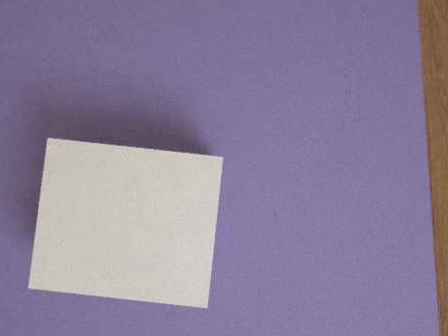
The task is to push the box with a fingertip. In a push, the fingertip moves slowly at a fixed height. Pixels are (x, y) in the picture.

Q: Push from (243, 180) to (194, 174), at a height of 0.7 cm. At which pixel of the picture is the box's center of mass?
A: (132, 216)

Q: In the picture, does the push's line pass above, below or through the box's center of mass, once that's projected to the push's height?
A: Above it

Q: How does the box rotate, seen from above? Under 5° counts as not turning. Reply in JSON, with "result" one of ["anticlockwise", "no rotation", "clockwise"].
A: {"result": "anticlockwise"}
